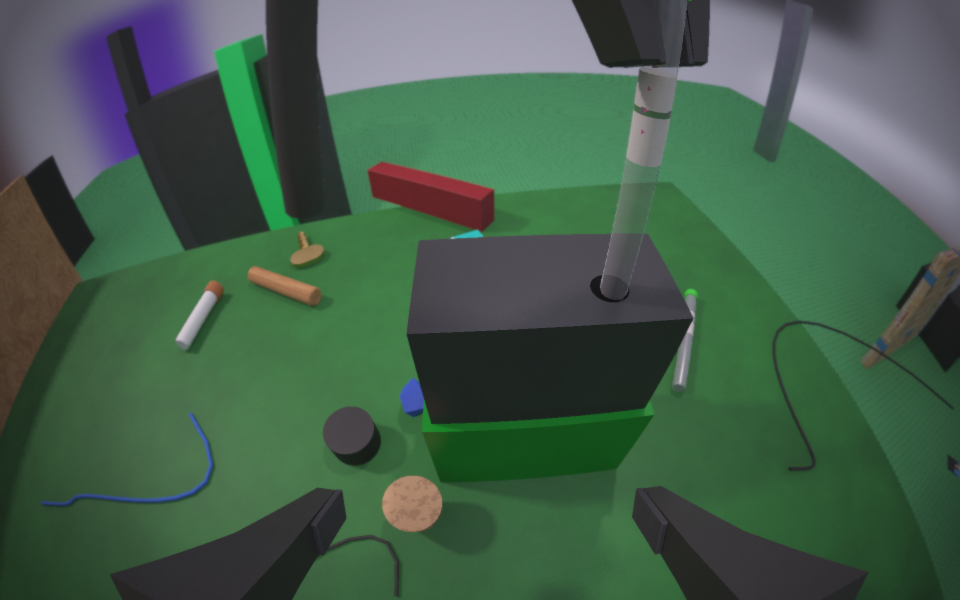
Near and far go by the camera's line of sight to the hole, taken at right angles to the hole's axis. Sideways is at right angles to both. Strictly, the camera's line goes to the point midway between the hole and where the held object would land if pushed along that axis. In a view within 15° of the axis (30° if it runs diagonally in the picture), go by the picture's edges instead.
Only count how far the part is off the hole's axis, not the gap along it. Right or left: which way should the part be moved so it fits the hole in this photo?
left
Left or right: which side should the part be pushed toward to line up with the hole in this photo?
left
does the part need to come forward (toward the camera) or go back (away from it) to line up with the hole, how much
back, 1.0 mm
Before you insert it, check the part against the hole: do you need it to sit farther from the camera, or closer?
Farther
